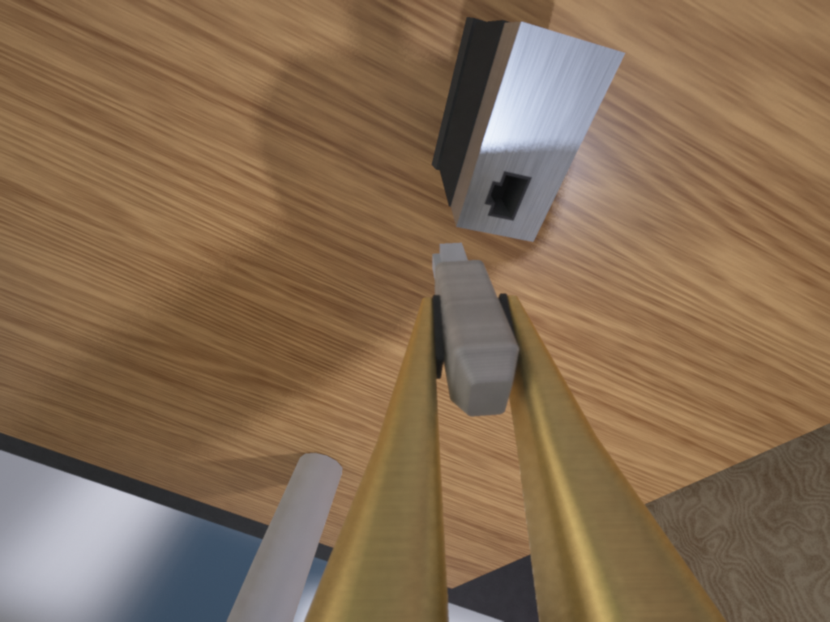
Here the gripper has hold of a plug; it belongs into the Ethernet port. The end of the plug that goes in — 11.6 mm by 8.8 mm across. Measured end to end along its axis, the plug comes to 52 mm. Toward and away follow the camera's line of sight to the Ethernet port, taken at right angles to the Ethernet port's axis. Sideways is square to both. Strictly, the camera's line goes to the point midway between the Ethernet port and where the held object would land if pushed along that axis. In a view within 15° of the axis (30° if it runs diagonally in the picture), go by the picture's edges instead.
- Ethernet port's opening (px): x=509, y=197
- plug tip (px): x=449, y=259
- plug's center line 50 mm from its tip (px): x=486, y=391
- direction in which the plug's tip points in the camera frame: [-0.07, -0.65, 0.76]
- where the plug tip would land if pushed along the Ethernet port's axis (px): x=447, y=246
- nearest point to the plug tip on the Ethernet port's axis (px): x=515, y=208

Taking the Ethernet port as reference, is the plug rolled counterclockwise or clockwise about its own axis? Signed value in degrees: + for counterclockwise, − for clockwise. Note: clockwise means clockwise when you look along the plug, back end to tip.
13.6

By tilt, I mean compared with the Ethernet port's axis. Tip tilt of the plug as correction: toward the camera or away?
As correction, the tip should be tilted 1.6° away from the camera.

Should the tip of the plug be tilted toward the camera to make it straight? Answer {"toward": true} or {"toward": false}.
{"toward": false}

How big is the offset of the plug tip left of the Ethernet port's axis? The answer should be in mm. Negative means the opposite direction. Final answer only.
22.9

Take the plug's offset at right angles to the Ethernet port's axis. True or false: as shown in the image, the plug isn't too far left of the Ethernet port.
False

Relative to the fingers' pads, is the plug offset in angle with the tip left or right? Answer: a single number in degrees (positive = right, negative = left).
-3.5

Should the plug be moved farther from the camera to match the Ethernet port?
No

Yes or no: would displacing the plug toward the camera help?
Yes
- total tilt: 2.5°
